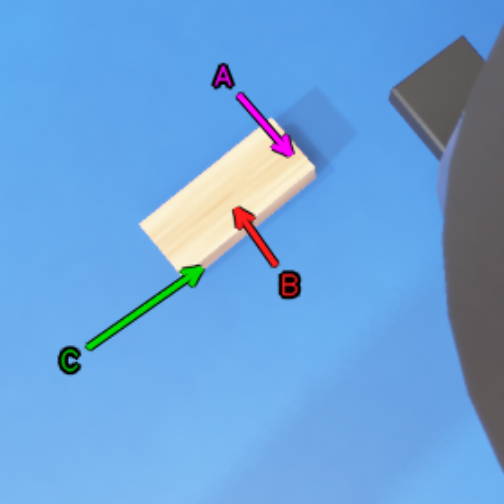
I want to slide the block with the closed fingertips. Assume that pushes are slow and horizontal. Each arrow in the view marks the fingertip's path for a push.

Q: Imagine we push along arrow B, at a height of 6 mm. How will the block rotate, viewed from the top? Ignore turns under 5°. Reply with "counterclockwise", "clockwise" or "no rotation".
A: no rotation
